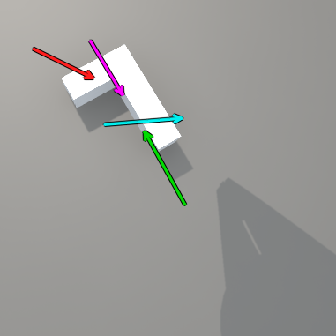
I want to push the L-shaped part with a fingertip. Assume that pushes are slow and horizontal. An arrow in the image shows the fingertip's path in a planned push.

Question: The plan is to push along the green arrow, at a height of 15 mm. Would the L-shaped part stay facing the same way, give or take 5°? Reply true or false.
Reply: true
